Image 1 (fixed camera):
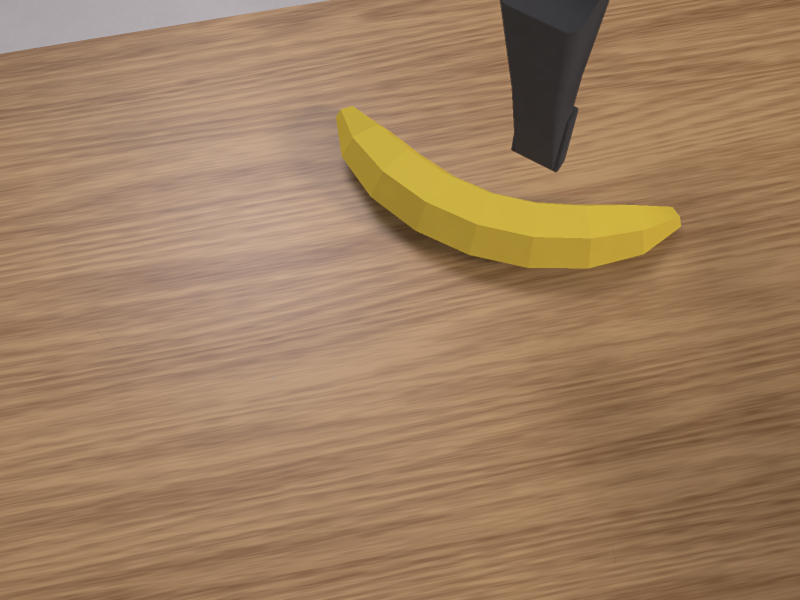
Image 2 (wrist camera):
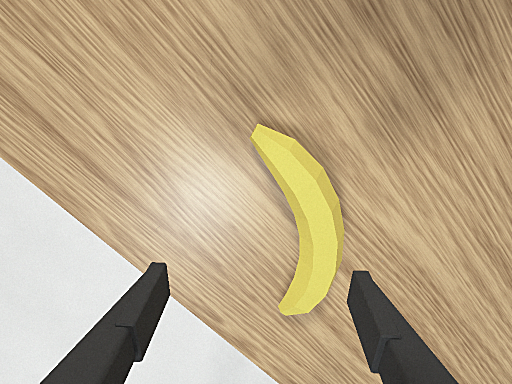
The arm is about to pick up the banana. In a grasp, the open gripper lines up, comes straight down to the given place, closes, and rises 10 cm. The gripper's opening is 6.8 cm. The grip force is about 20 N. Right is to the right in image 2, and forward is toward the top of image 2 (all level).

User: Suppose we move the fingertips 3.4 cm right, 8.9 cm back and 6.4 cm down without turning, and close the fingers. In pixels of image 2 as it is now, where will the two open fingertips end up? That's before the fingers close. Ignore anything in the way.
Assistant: (259, 317) and (356, 321)

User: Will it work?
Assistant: No.

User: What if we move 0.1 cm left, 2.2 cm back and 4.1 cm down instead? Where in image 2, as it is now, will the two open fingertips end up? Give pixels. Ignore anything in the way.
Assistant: (195, 259) and (321, 264)

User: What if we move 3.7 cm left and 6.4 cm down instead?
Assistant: (141, 203) and (255, 207)
